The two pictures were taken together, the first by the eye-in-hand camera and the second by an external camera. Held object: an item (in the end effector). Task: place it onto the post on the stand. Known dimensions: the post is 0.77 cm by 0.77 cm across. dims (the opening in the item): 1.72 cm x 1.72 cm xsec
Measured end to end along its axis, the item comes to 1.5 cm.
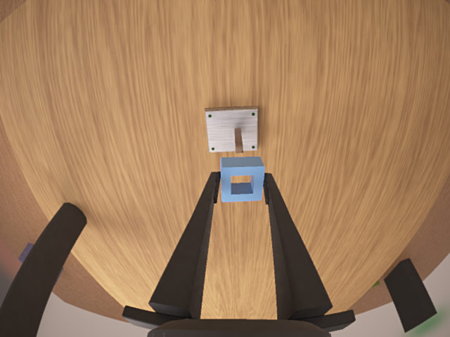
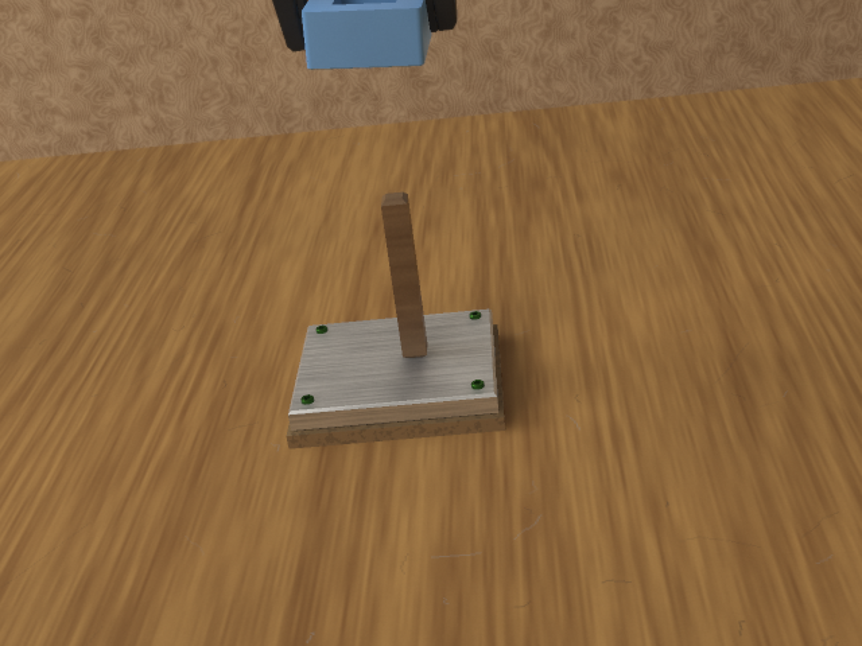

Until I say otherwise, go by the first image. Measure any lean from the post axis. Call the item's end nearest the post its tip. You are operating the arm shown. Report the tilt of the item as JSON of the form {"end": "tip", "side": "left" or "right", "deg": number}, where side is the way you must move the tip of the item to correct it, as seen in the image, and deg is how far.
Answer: {"end": "tip", "side": "right", "deg": 3}

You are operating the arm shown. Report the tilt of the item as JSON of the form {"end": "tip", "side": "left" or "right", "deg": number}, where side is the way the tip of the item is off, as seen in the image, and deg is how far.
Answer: {"end": "tip", "side": "left", "deg": 3}

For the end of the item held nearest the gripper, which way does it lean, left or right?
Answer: right

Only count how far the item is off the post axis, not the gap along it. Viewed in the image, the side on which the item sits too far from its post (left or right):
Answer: Left

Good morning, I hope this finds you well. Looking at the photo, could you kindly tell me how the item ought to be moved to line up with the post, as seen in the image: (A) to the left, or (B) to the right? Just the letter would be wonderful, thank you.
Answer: B
